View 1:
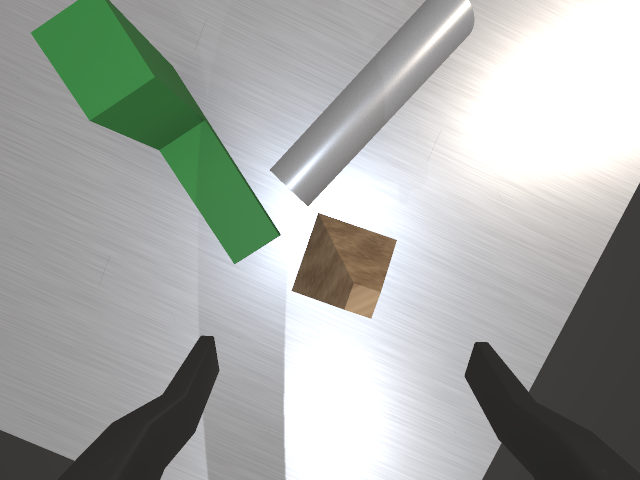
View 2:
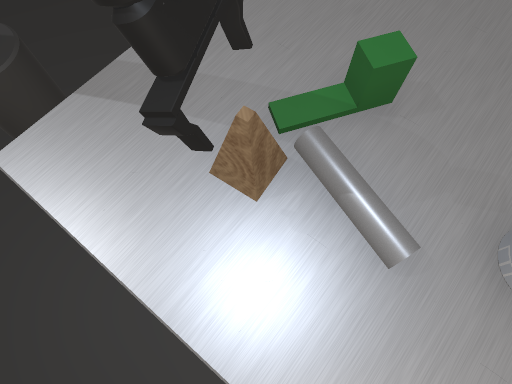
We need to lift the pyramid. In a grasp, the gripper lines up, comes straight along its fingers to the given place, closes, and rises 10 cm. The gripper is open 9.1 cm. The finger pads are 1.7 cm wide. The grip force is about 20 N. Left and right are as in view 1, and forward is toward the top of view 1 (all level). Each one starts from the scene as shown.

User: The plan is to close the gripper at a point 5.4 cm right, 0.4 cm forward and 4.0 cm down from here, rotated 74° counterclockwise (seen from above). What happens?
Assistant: The fingers miss it, and close on air.

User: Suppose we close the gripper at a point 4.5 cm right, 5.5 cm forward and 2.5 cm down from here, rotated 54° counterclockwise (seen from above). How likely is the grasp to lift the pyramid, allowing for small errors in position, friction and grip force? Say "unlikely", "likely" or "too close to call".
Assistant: unlikely

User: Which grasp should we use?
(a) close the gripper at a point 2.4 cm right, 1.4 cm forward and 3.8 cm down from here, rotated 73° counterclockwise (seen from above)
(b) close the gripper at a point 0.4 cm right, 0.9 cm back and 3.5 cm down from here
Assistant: (a)

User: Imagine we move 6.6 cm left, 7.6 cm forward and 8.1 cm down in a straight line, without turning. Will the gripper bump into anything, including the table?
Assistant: Yes.

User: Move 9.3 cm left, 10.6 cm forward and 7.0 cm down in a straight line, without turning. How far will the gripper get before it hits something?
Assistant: About 4.5 cm

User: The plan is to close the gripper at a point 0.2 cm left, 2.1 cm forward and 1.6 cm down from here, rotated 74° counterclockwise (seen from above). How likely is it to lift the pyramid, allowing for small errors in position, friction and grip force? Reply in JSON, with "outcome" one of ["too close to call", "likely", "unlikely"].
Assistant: {"outcome": "likely"}

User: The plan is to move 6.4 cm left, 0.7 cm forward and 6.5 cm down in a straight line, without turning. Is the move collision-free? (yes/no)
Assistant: no

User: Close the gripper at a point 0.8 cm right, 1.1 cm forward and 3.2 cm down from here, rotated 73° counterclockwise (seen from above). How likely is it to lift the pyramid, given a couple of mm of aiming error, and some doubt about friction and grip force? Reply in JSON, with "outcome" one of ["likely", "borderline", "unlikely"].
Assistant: {"outcome": "likely"}
